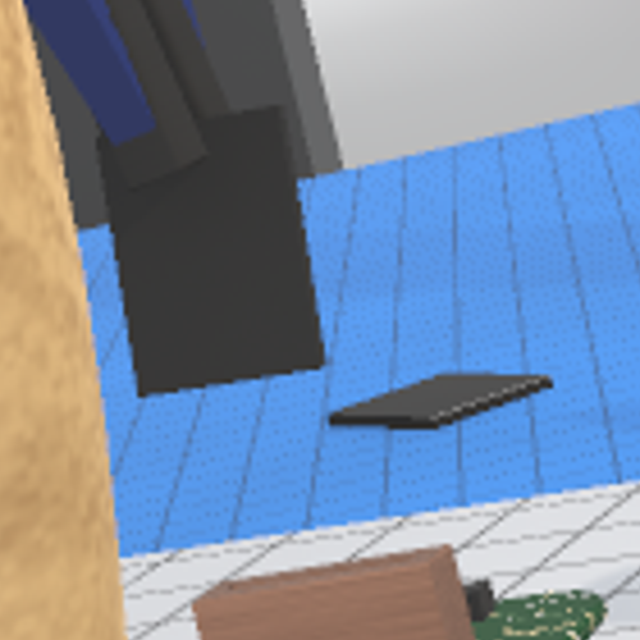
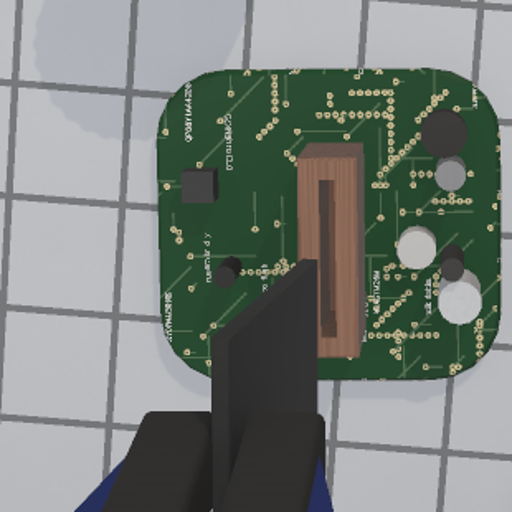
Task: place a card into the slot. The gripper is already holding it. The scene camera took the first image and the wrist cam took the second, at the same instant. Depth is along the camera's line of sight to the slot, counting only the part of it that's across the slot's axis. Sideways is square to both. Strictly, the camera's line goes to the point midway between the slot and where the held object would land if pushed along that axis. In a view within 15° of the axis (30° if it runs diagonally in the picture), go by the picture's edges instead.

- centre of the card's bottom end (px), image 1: (232, 383)
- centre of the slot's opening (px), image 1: (321, 572)
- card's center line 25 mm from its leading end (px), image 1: (198, 177)
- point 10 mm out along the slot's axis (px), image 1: (301, 493)
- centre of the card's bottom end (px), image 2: (310, 349)
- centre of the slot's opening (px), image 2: (327, 259)
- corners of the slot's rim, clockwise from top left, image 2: (318, 180), (334, 180), (336, 337), (320, 337)
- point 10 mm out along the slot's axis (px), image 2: (319, 278)
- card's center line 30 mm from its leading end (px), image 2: (227, 444)
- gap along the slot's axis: 25 mm
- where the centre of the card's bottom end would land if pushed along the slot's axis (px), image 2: (331, 291)
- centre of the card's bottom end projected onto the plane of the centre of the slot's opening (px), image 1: (281, 580)
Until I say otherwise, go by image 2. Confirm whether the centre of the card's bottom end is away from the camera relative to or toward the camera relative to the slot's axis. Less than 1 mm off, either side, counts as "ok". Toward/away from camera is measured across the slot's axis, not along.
away
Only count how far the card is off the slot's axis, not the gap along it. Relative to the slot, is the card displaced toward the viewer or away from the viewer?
Away from the viewer
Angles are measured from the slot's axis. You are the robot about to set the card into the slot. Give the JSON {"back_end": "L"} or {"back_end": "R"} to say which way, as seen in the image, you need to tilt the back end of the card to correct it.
{"back_end": "R"}
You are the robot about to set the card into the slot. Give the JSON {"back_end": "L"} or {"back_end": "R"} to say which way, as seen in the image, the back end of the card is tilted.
{"back_end": "L"}
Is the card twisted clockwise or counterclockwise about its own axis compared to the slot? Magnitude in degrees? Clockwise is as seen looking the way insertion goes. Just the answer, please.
clockwise, 1°
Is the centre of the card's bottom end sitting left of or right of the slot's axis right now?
right
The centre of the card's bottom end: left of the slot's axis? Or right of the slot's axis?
right
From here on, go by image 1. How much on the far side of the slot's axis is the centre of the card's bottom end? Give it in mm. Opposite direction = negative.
2
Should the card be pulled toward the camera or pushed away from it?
pulled
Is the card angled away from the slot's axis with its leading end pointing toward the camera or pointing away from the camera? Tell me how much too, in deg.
toward, 8°
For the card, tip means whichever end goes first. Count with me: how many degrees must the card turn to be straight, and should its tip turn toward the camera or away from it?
8 degrees, away from the camera.
